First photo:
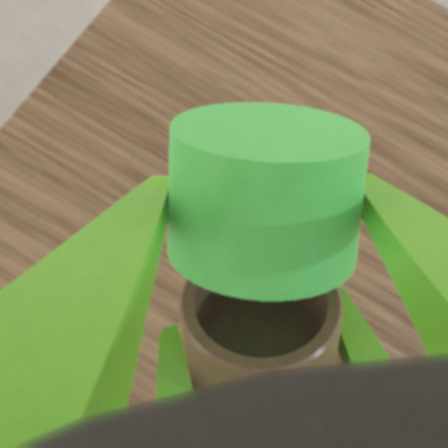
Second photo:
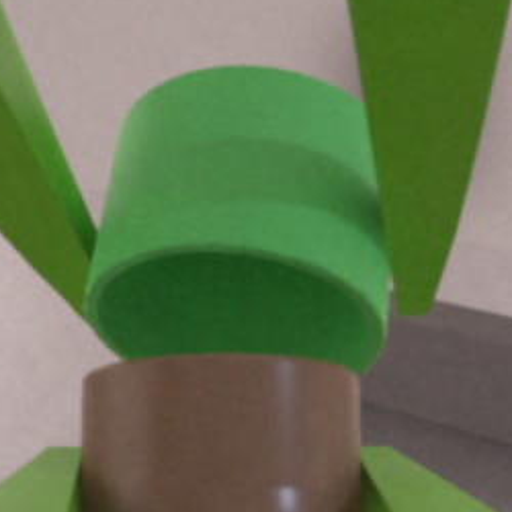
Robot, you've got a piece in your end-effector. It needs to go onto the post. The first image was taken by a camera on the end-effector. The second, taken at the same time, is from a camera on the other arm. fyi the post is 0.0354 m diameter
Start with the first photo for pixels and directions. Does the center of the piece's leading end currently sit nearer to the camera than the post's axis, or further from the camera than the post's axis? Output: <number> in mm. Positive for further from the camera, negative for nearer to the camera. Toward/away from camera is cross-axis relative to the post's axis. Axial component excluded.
6.8
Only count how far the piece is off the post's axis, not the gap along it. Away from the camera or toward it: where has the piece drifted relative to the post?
Away from it
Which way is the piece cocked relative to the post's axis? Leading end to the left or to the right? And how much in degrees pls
Left, 2°
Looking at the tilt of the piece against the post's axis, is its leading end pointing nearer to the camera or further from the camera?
Nearer
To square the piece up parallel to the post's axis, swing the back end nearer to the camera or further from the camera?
Nearer
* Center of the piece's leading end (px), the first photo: (261,251)
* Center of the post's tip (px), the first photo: (260,299)
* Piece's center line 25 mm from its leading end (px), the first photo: (268,142)
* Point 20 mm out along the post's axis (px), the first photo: (263,233)
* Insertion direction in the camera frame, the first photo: [-0.01, 0.80, 0.60]
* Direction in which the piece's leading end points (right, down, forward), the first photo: [-0.06, 0.95, 0.30]
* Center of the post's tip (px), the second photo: (219,377)
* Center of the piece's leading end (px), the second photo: (232,330)
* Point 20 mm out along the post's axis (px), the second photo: (218,226)
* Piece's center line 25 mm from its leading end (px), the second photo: (253,180)
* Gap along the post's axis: 7.5 mm
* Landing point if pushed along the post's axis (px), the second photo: (232,385)
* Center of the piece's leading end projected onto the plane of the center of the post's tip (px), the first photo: (260,274)
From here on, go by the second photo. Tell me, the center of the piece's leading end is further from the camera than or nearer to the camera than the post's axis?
Further
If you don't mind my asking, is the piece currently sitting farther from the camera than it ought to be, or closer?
farther
